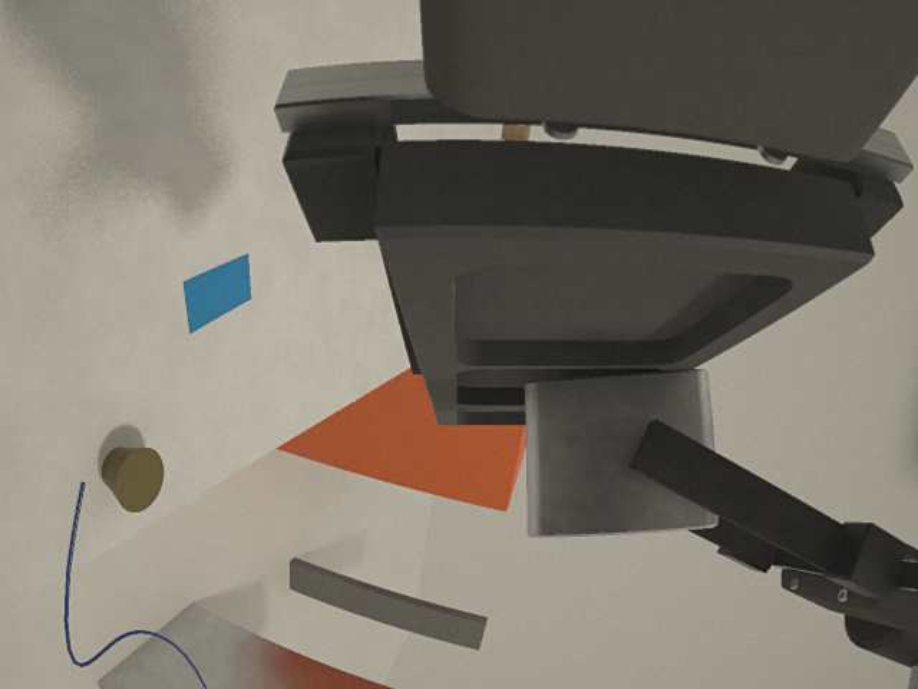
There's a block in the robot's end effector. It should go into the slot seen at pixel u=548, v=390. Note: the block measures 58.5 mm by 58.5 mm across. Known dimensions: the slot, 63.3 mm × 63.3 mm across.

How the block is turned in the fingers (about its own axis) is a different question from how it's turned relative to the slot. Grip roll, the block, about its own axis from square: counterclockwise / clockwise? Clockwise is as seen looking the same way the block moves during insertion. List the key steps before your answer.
Across its leading end, its midline runs from (535, 396) to (690, 385)
Square in the fingers, that would run from (535, 393) to (685, 388)
So it's rolled about 13° counterclockwise
Final answer: Counterclockwise
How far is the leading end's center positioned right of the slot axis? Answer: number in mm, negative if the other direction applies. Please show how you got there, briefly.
Leading end at (613, 391), slot at (548, 390)
Gap along the axis ≈ 0.1 mm
Pushed straight in, it lands at (613, 391)
Its miss has a component of 64.9 px right
Scale that way ≈ 2.84 px/mm
Offset = 64.9 / 2.84 = 22.9 mm
Final answer: 22.9
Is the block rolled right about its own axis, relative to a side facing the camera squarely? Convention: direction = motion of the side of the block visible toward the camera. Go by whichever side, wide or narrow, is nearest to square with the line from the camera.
Yes
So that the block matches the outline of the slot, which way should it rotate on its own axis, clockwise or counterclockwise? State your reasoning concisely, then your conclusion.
Across its leading end, its midline runs from (535, 396) to (690, 385)
Matched to the slot, that would run from (536, 392) to (684, 389)
So it's rolled about 15° counterclockwise
Final answer: Clockwise
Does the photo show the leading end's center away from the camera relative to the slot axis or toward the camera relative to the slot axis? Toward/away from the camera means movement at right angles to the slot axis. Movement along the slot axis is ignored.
Away
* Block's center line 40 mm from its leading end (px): (618, 504)
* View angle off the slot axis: 79°
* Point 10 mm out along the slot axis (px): (550, 419)
